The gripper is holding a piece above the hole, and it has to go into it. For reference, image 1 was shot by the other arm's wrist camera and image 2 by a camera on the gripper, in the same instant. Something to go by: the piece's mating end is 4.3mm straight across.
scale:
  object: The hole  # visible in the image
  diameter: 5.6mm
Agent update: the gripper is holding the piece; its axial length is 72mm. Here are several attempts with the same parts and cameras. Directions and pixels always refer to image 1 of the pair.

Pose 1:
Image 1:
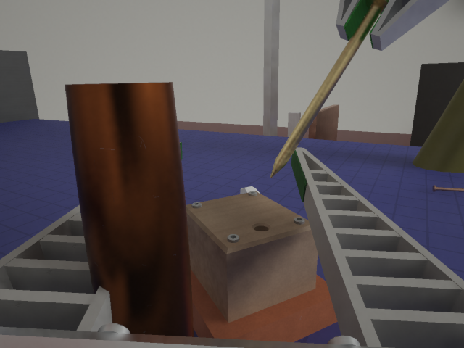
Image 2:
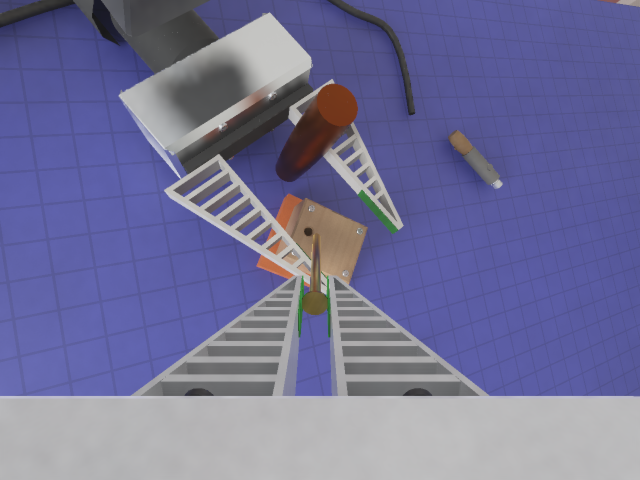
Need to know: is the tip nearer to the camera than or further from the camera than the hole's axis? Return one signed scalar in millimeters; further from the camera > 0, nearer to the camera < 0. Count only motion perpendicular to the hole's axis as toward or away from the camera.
+2.1
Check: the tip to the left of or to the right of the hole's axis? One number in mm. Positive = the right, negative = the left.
+3.4
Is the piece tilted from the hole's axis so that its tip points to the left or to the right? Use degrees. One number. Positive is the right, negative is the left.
-31
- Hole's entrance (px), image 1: x=261, y=227
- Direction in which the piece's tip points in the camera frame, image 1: [-0.52, 0.85, 0.09]

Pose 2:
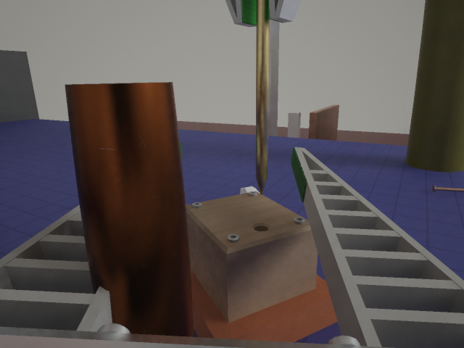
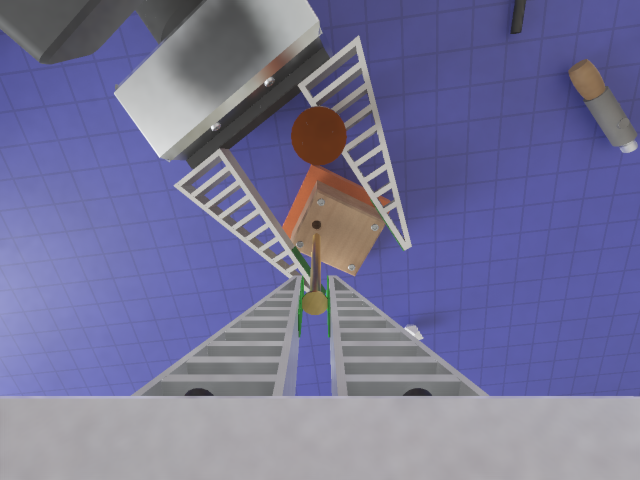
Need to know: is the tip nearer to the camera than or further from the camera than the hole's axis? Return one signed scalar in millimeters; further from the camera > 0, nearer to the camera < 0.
+0.4
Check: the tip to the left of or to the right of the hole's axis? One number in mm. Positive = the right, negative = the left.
-0.1
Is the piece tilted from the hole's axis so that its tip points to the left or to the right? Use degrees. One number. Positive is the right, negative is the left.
0
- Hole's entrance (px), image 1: x=261, y=227
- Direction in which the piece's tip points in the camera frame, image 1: [0.02, 0.96, 0.28]

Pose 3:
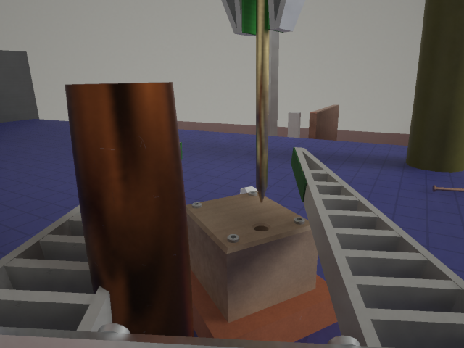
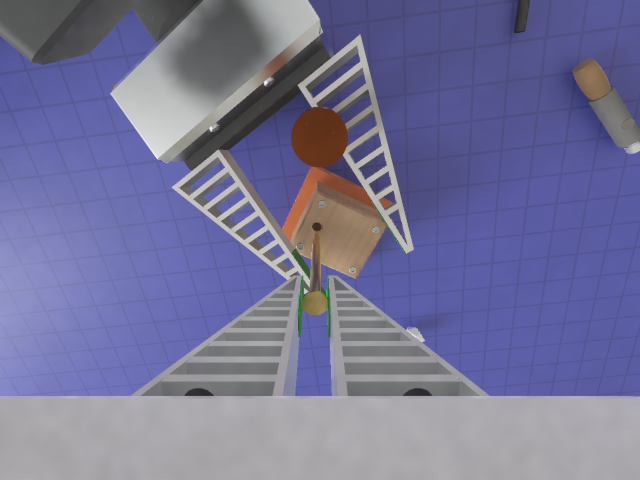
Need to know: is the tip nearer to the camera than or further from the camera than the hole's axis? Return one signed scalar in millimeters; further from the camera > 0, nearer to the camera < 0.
0.0
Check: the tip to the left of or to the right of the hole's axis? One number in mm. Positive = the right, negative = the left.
0.0
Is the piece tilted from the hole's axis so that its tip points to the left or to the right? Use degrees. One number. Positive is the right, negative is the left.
0
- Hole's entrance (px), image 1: x=261, y=227
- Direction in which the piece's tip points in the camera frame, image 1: [0.02, 0.96, 0.29]
